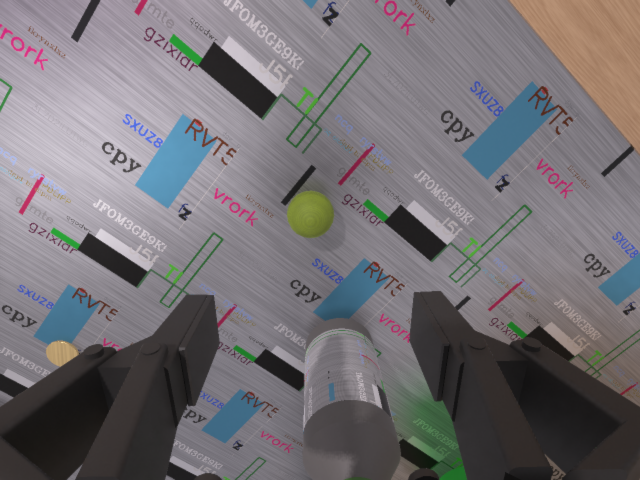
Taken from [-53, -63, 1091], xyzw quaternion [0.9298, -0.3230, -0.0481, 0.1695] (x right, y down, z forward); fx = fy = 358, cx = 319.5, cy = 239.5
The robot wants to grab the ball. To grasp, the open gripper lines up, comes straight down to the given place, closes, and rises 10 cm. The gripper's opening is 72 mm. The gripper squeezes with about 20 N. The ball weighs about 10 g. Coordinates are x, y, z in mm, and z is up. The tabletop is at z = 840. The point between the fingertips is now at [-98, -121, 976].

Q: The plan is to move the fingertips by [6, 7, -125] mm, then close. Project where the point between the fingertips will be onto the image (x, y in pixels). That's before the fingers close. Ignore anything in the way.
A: [313, 206]

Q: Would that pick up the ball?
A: Yes

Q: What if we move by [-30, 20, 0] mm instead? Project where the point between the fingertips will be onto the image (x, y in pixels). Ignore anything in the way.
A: [217, 325]

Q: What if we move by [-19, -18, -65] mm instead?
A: [307, 294]

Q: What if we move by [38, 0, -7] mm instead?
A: [394, 252]

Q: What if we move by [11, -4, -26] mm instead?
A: [338, 277]

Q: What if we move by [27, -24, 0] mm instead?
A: [411, 322]

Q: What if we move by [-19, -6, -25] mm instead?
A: [289, 318]

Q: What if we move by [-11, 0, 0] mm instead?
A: [291, 334]

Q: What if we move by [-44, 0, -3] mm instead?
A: [229, 372]
